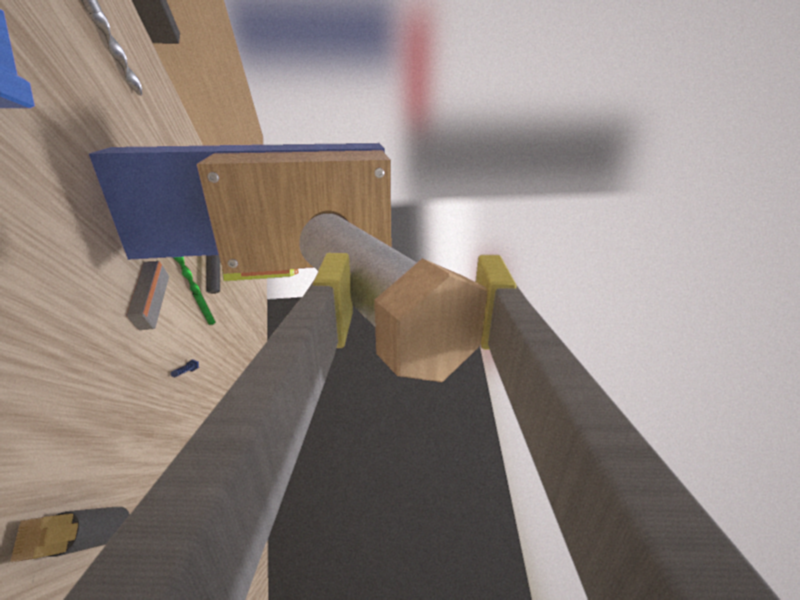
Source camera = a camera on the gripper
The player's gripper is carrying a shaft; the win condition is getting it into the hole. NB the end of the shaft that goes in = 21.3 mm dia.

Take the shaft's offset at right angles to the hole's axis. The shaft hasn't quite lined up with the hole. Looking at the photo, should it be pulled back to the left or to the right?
It should be pulled back to the right.
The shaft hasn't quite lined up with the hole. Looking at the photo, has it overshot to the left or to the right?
It has overshot to the left.
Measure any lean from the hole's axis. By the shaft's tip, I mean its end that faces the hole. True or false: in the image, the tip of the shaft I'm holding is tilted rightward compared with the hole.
False
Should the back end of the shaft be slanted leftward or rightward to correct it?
It should be slanted leftward.
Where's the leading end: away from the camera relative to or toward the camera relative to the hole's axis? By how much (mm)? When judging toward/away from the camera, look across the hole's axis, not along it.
toward, 10 mm
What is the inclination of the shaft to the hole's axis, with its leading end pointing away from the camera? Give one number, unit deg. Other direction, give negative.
2.8
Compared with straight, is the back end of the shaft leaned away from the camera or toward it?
Toward the camera
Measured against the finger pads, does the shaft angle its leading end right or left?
left
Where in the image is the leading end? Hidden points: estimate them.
(326, 241)
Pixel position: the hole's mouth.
(329, 232)
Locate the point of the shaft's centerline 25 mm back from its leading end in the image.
(354, 262)
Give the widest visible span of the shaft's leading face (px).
55 px
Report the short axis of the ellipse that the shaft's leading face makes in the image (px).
50 px
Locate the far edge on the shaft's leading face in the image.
(327, 267)
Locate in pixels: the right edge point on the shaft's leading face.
(351, 238)
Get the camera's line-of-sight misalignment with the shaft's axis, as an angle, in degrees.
27.4°
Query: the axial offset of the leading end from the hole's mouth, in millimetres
39 mm
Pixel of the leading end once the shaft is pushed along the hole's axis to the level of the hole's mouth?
(326, 212)
